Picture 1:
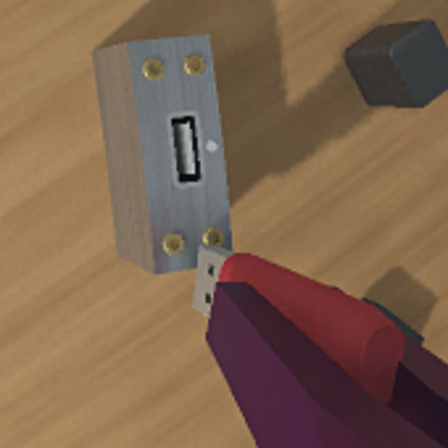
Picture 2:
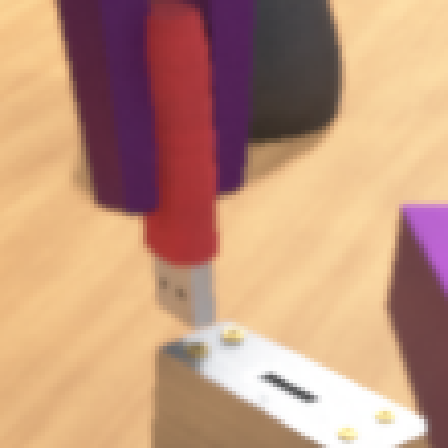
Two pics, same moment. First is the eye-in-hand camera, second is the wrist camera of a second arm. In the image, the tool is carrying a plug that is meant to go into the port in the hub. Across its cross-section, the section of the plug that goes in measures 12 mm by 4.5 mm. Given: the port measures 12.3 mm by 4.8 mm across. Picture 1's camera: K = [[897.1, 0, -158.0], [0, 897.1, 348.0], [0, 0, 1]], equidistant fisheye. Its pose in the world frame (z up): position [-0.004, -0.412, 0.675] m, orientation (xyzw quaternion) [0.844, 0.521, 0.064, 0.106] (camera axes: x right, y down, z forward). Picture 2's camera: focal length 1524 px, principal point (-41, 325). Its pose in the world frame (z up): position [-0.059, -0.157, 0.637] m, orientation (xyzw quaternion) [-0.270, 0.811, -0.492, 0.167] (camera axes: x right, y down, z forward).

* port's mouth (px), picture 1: (186, 149)
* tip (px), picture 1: (205, 277)
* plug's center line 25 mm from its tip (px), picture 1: (276, 312)
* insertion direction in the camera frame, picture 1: [0.00, -0.25, 0.97]
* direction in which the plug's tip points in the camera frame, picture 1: [-0.11, -0.30, 0.95]
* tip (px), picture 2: (186, 314)
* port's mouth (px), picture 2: (288, 388)
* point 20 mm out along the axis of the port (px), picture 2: (300, 274)
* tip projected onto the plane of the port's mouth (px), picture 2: (184, 332)
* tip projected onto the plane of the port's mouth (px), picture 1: (198, 274)
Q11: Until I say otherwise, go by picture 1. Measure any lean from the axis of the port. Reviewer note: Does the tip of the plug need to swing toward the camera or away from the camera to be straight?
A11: The tip needs to swing 7° away from the camera.
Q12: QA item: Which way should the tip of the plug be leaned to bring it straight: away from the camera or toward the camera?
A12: The tip should be leaned 7° away from the camera.
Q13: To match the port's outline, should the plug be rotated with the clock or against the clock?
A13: against
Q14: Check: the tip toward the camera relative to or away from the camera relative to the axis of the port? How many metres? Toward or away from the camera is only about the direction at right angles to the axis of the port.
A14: 0.0088 m away
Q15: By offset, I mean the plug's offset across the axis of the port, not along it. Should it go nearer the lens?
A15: Yes
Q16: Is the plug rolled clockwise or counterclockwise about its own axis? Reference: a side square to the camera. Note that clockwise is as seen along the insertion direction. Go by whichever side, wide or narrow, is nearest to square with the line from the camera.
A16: counterclockwise
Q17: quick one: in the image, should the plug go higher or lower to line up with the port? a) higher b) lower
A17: a
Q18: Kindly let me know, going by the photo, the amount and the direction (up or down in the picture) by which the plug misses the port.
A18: Down, 22.1 mm
